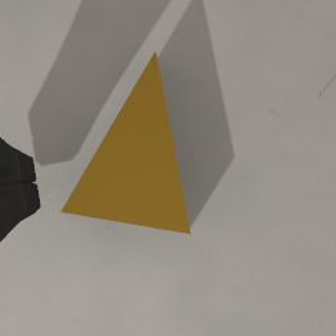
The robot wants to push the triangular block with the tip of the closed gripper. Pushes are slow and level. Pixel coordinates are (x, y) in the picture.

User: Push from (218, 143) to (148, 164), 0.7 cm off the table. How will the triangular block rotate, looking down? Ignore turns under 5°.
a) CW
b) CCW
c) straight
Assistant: c
